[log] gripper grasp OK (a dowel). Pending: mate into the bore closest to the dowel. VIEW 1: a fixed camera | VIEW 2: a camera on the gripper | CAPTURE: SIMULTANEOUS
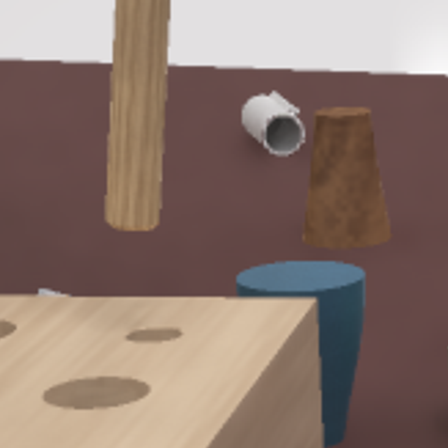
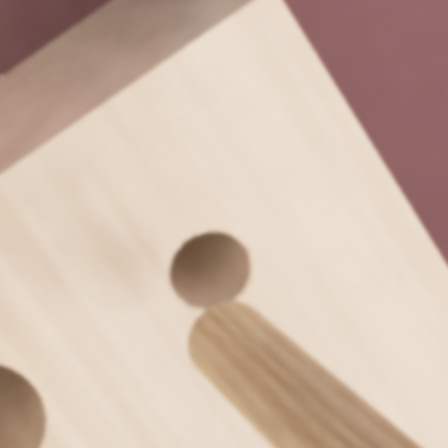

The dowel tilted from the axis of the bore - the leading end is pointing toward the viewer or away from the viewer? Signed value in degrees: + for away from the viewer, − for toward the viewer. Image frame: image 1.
1

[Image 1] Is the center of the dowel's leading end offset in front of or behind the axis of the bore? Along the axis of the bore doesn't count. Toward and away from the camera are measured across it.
behind

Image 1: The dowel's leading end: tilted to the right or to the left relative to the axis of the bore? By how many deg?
left, 6°

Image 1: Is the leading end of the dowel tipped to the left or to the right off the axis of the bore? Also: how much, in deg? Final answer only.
left, 6°
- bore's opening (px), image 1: (153, 334)
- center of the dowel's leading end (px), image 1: (132, 226)
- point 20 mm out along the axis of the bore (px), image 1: (146, 220)
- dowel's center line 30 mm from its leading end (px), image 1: (140, 51)
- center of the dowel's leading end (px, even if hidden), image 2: (225, 338)
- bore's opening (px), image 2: (210, 271)
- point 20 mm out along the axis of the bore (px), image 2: (255, 334)
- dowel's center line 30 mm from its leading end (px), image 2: (332, 437)
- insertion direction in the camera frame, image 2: [-0.07, -0.34, 0.94]
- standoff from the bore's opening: 18.8 mm
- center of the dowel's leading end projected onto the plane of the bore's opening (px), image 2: (185, 278)
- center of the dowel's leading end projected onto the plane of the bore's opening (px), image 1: (139, 332)

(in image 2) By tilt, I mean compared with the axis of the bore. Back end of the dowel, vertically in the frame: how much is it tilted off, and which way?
5°, up

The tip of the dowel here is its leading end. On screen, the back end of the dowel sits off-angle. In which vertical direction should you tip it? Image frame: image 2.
Down
